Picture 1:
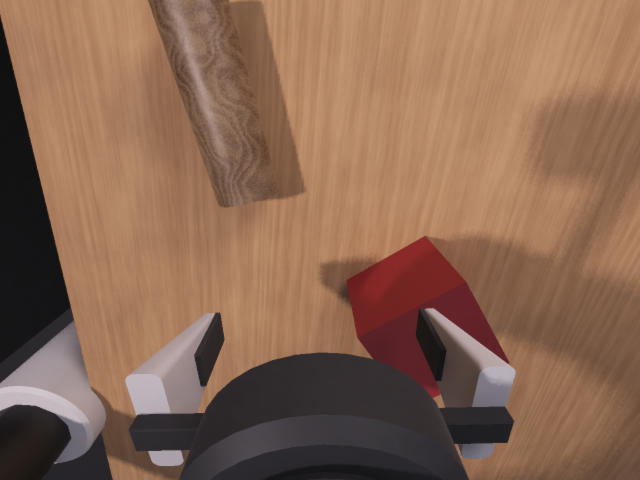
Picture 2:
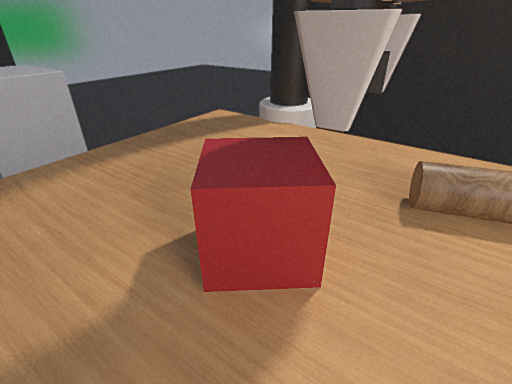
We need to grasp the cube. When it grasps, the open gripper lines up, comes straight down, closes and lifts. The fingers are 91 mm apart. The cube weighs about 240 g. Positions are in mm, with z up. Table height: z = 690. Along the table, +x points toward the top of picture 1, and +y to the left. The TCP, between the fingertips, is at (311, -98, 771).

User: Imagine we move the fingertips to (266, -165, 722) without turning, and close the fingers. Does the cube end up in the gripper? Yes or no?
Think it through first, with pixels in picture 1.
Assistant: Open fingertips: (350, 334) and (485, 331)
Their height above the table: 32 mm
Way in: clear.
The fingers overlap it by 32 mm from their tips.
Width at the pads: 79 mm
Once gripped, the pads press on it about 15° from head-on.
Weight: about 240 g
Center of mass: (418, 316), 15 mm horizontally from the middle of where it's gripped
The pads can hold that.
Answer: Yes

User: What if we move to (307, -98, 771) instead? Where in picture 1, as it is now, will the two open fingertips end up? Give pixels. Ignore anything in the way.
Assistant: (223, 332) and (415, 329)

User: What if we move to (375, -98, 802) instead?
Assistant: (169, 215) and (472, 209)

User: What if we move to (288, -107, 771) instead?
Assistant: (245, 364) and (428, 360)

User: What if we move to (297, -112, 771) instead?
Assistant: (255, 350) and (441, 346)

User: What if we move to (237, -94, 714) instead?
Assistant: (249, 361) and (375, 358)

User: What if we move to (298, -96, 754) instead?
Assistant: (230, 326) and (401, 322)

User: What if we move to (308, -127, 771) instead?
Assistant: (284, 331) and (475, 327)

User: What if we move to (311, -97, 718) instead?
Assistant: (244, 272) and (389, 269)
